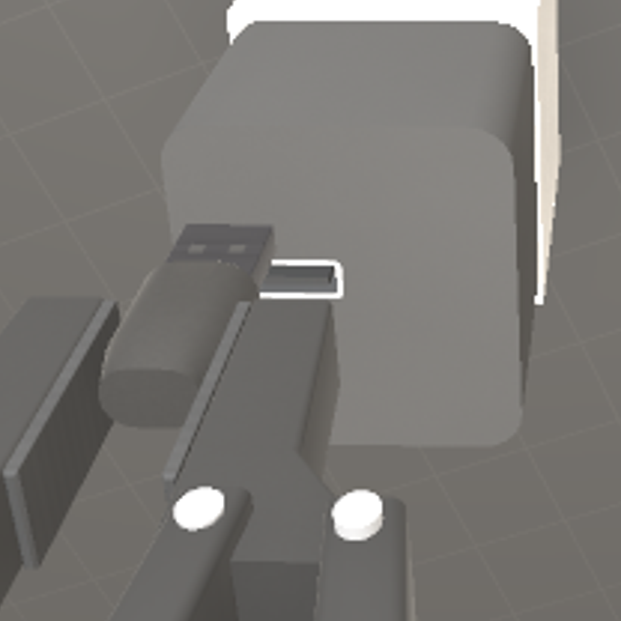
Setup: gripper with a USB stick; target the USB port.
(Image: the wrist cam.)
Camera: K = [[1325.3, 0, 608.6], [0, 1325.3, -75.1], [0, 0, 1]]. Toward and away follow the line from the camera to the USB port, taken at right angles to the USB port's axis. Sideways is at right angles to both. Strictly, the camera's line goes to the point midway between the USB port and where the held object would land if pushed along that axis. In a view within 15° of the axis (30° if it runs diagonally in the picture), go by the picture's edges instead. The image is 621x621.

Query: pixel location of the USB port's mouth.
x=294, y=279

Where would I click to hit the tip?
x=231, y=237

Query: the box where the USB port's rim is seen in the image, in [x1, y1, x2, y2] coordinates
[249, 264, 338, 293]

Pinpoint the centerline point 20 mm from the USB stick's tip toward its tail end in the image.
x=183, y=333

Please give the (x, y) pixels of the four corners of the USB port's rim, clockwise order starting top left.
x=249, y=264, x=335, y=265, x=338, y=293, x=253, y=292

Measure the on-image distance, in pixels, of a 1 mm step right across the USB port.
7.0

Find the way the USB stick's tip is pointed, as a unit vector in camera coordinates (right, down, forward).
[0.03, -0.36, 0.93]

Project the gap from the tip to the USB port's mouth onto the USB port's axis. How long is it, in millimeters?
8.6 mm

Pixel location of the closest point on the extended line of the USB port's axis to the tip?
x=278, y=316

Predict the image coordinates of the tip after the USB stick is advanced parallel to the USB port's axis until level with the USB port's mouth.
x=248, y=202

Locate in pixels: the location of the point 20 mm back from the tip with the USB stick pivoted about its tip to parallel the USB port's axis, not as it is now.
x=183, y=333

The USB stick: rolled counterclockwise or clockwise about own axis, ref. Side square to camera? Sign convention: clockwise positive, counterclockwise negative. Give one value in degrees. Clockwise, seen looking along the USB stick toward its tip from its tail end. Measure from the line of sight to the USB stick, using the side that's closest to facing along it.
-27.9

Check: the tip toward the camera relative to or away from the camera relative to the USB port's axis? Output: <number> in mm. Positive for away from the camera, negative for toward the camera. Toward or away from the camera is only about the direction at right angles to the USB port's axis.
-9.3

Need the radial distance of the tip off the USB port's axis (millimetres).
13.9 mm
